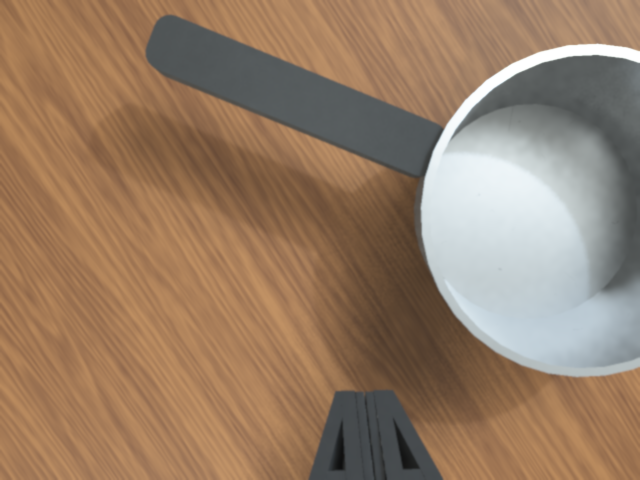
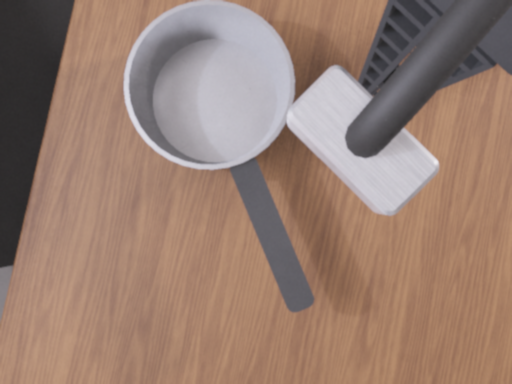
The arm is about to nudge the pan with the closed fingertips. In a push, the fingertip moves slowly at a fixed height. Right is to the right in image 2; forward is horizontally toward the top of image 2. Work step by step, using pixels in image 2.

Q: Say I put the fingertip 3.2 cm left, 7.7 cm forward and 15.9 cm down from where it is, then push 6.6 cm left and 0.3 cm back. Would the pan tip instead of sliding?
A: Center of mass: [216, 103]
Path: [290, 53] to [213, 56]
The push is 0.8 cm up, and the edge of the base is 5.5 cm past the center of mass.
Tipping takes table friction over about 6.9, and most tables have less.
Answer: No
